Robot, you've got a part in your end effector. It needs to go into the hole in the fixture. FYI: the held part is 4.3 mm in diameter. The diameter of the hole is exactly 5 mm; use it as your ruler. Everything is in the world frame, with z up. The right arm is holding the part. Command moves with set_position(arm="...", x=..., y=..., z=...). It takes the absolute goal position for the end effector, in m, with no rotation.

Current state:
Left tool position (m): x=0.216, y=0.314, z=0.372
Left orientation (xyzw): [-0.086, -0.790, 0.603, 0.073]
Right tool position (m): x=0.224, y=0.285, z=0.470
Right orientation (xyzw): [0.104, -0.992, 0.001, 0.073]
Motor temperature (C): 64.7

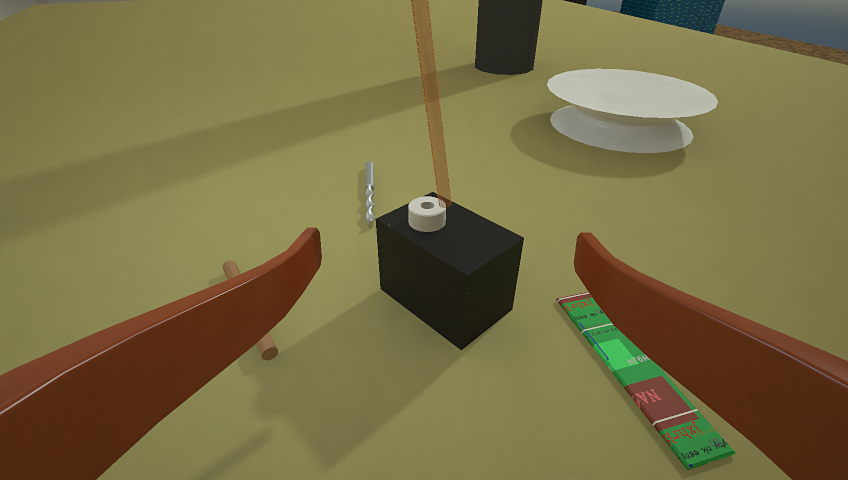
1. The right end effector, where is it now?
x=0.224, y=0.285, z=0.470

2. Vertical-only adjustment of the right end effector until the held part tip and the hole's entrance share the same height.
set_position(arm="right", x=0.224, y=0.285, z=0.466)

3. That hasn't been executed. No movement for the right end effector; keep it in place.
set_position(arm="right", x=0.224, y=0.285, z=0.470)
